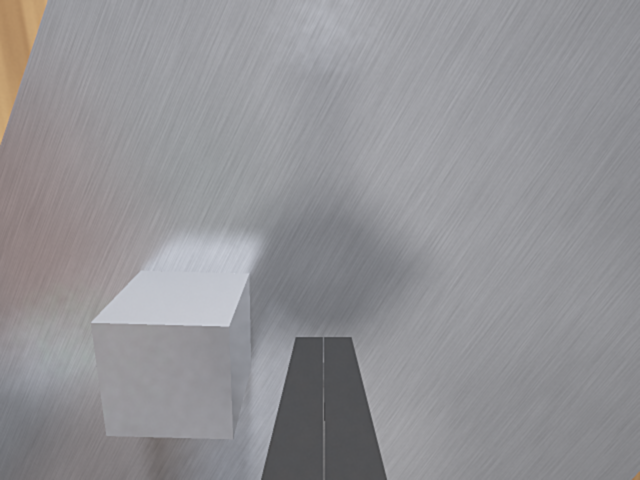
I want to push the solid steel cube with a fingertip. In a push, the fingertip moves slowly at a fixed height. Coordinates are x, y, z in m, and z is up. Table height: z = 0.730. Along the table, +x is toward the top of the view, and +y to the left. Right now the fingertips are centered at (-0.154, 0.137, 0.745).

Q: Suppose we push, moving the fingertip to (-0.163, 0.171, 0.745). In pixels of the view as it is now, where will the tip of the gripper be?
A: (191, 381)

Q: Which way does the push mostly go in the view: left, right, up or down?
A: left

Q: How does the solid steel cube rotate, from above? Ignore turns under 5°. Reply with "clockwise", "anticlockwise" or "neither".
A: clockwise
